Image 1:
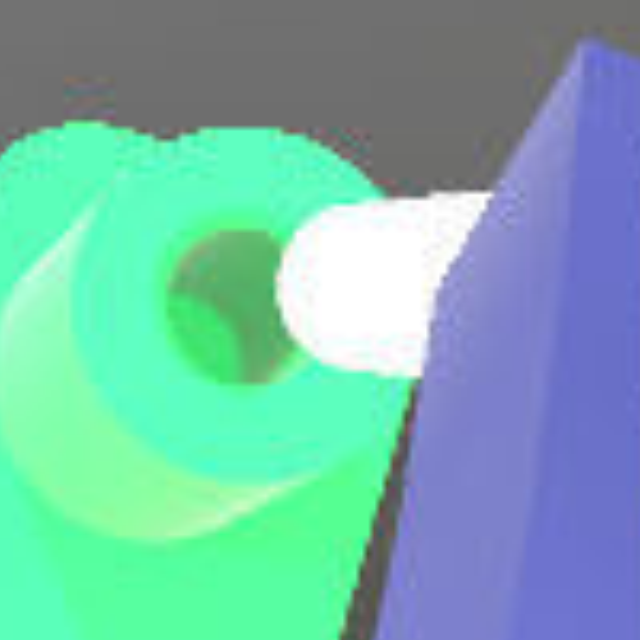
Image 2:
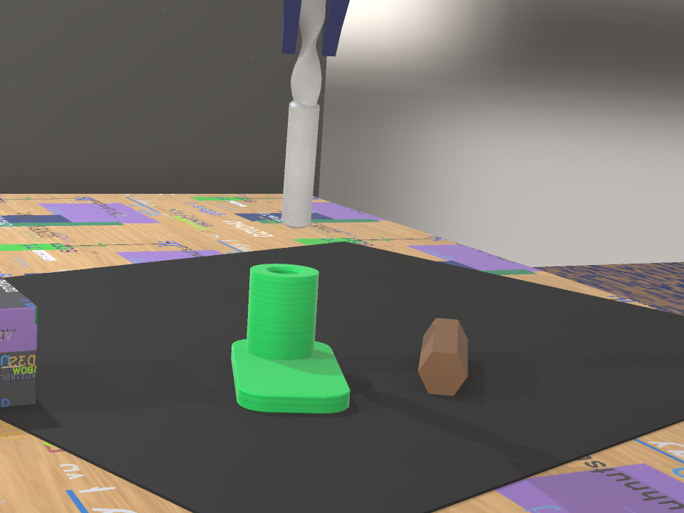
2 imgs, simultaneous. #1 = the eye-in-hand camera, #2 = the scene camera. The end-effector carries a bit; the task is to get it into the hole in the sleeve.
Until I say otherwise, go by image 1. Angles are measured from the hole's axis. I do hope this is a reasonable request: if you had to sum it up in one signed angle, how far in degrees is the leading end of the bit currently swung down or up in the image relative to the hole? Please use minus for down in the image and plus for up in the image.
+11°
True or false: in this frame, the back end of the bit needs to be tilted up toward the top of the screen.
True
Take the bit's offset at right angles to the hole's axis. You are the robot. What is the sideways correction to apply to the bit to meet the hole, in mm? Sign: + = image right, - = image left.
-2.8 mm
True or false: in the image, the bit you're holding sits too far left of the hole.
False
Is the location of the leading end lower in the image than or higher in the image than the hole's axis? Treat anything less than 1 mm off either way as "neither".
Lower
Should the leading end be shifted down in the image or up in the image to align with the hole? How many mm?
Up, 2.2 mm
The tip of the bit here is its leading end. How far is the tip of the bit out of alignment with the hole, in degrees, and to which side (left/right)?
3 degrees, right
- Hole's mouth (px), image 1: [250, 304]
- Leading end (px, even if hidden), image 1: [355, 287]
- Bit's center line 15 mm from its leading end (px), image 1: [403, 287]
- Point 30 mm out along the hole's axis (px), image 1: [360, 221]
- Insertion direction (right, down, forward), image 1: [-0.33, 0.23, 0.91]
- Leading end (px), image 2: [295, 224]
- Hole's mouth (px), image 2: [284, 270]
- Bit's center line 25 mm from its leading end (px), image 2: [300, 164]
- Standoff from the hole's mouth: 19.0 mm
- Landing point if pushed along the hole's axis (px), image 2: [293, 271]
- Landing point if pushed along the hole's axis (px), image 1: [286, 335]
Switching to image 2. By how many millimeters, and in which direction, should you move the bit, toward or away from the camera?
1.0 mm away from the camera
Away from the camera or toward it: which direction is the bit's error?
Toward the camera.
